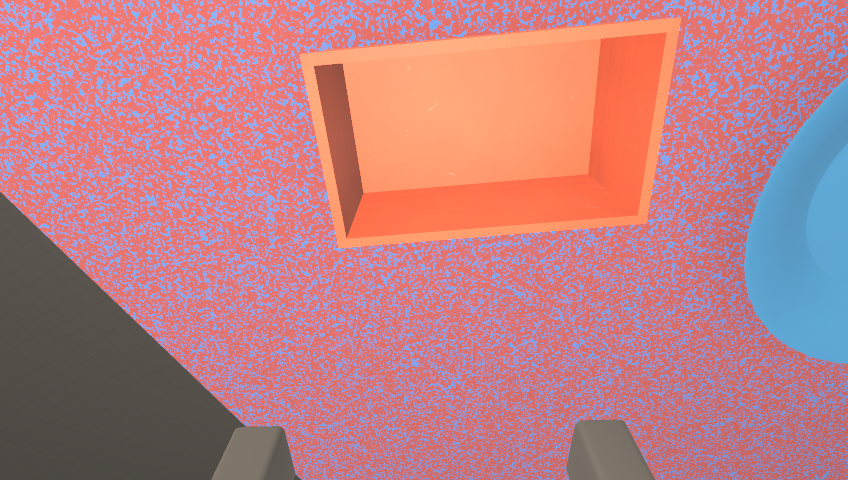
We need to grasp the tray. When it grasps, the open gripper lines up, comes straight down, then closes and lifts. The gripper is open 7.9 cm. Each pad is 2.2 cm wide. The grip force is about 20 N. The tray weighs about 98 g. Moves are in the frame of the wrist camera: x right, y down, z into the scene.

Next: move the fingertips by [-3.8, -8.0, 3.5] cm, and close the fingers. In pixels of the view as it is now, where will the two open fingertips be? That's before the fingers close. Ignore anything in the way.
[219, 186] and [433, 182]

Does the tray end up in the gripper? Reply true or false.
false

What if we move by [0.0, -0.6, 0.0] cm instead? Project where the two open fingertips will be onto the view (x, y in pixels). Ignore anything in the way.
[291, 428] and [569, 422]

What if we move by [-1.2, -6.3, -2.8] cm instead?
[193, 224] and [559, 216]
